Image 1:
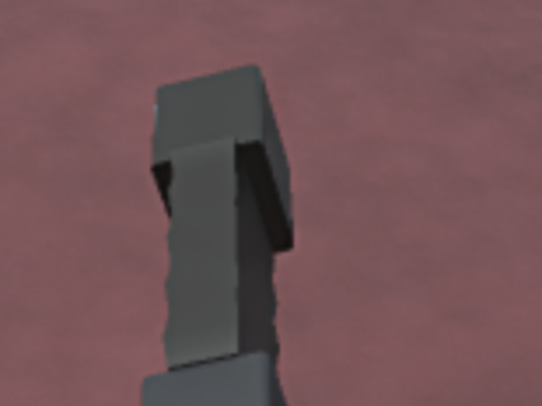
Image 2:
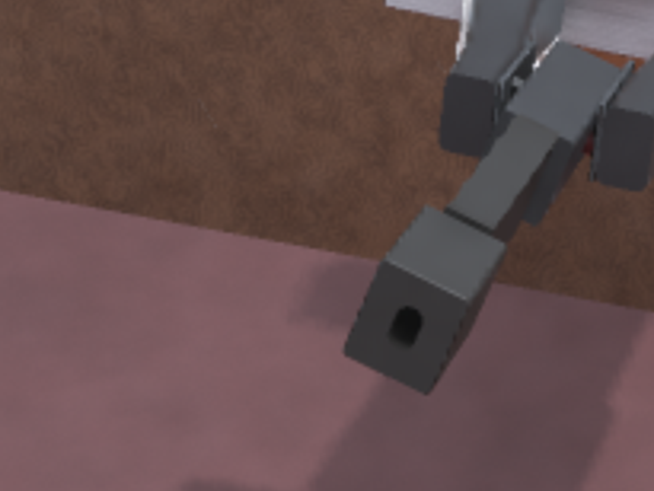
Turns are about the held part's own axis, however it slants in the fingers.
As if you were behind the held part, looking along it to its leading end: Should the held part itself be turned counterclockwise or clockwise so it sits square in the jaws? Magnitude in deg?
clockwise, 15°
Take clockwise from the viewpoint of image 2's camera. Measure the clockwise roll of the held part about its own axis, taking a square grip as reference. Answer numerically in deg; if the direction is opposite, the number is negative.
+15
